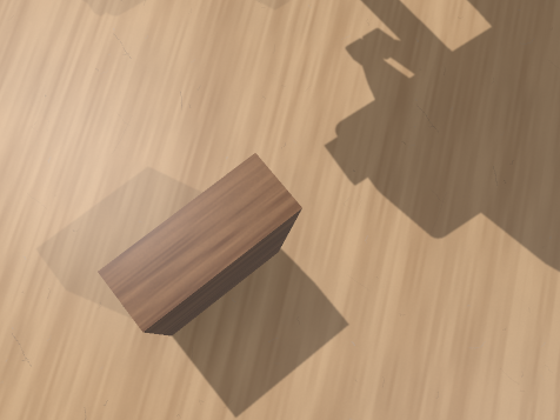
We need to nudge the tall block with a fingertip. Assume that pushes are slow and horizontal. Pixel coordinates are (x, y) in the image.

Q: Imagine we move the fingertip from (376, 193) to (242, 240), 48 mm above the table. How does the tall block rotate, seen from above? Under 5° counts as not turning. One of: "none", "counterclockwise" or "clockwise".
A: none
